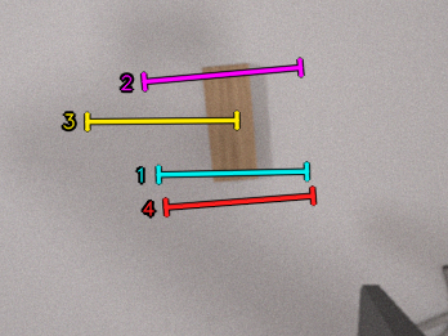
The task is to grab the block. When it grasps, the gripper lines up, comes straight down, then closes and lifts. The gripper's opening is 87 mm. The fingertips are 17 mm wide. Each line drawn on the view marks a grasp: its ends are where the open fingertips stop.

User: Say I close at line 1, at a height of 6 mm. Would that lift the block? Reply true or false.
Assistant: true
